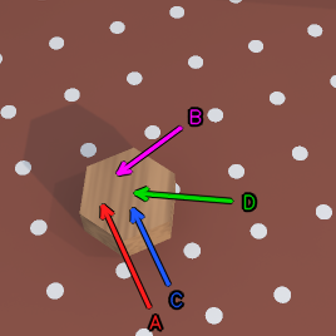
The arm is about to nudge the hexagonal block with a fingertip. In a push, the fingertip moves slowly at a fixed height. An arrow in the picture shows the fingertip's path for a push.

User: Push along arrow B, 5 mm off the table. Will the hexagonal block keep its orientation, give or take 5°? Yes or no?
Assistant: No
